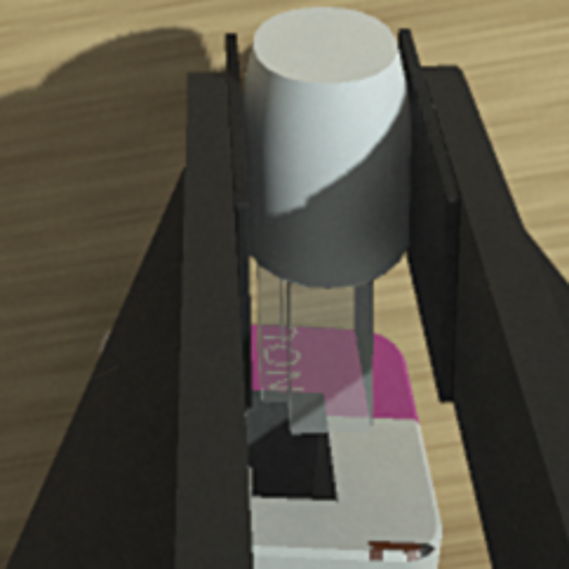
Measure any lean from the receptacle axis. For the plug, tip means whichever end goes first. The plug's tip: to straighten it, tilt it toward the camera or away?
Toward, by 3°.
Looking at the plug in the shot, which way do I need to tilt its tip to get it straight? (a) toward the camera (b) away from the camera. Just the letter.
a
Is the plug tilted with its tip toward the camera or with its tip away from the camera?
It's tilted 3° with its tip away from the camera.
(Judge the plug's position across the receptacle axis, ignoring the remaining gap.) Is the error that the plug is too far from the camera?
No
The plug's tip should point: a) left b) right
a
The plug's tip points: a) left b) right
b
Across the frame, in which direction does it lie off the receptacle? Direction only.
right
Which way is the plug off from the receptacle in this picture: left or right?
right
